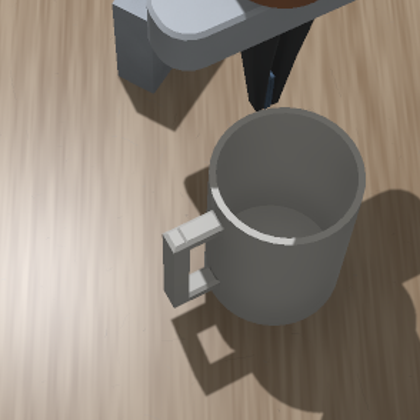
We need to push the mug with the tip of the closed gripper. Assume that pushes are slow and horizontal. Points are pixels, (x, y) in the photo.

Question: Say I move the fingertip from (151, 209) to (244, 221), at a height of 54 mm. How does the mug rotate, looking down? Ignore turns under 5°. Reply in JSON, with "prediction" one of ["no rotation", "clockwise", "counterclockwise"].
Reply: {"prediction": "no rotation"}
